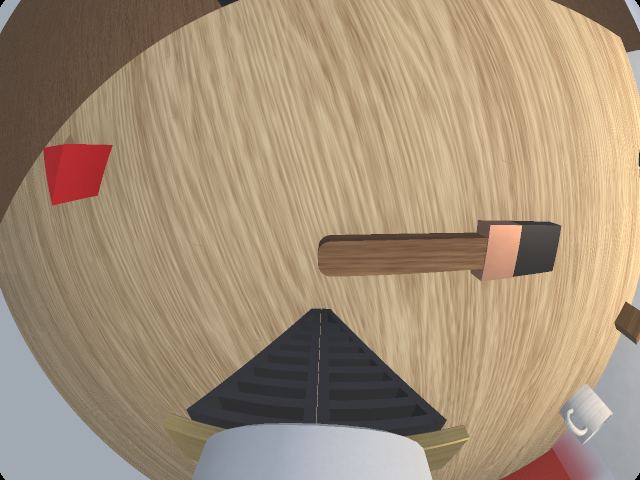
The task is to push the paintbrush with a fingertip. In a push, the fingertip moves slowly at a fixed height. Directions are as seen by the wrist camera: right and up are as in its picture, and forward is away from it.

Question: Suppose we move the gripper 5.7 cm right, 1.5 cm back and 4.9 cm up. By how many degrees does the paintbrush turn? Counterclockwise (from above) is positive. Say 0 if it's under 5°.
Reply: -21

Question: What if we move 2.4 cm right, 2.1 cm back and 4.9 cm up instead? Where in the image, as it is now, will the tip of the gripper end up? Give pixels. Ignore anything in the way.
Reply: (371, 227)
